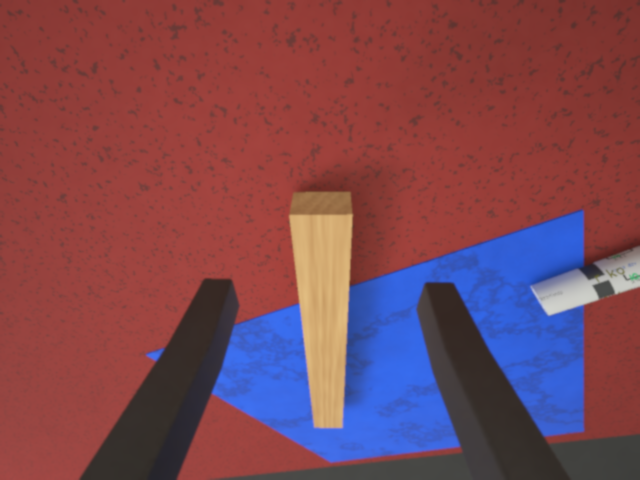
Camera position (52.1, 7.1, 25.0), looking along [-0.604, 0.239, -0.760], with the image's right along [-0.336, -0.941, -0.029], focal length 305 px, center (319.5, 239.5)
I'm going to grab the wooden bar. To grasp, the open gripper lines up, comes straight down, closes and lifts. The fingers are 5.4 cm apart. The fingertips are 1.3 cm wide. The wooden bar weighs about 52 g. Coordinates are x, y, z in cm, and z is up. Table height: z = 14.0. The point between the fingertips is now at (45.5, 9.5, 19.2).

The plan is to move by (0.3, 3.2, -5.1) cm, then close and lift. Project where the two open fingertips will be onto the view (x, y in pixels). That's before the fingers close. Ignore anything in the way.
(198, 214) and (319, 215)

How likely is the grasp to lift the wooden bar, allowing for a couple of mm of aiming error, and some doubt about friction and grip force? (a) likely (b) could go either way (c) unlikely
c

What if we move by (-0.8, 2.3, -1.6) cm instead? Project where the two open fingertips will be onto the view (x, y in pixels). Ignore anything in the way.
(203, 285) and (349, 287)

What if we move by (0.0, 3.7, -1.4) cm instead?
(154, 284) and (304, 286)
